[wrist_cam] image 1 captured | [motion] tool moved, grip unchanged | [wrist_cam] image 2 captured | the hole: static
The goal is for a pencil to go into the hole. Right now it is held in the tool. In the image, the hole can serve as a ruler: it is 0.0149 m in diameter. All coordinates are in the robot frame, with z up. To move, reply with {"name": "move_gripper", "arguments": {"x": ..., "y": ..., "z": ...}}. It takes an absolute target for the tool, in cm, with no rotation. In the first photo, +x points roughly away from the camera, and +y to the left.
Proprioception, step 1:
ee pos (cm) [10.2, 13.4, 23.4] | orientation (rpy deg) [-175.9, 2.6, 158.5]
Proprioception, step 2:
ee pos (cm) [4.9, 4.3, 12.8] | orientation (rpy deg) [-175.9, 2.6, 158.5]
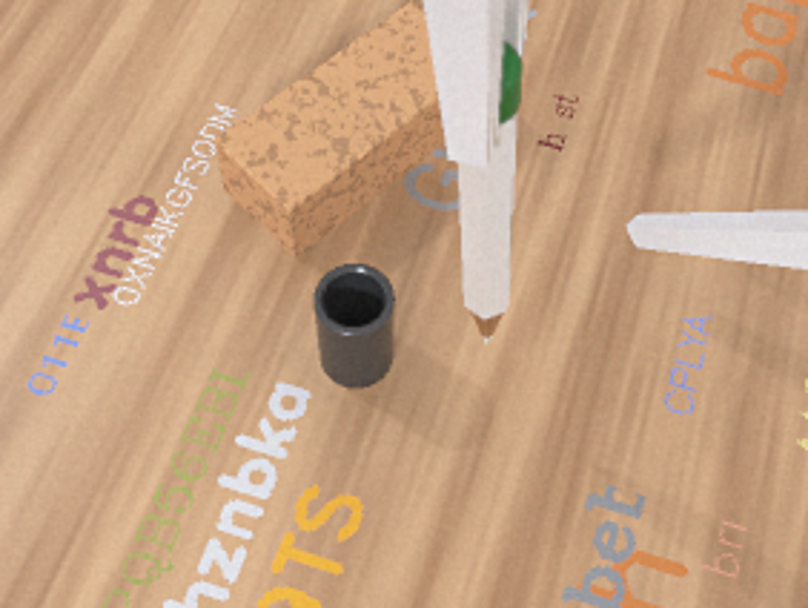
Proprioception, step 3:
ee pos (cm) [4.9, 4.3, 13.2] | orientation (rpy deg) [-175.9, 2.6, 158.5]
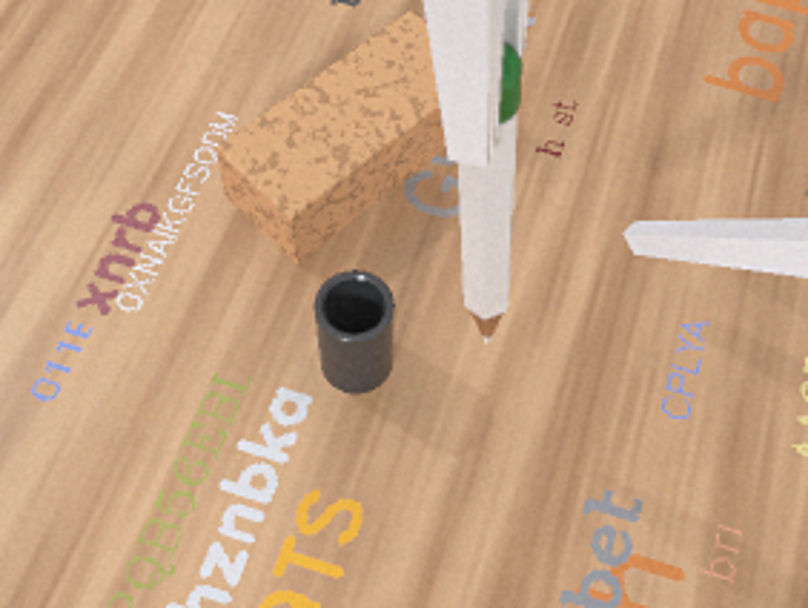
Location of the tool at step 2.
[4.9, 4.3, 12.8]
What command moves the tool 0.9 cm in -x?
{"name": "move_gripper", "arguments": {"x": 4.0, "y": 4.3, "z": 13.2}}
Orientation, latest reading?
[-175.9, 2.6, 158.5]
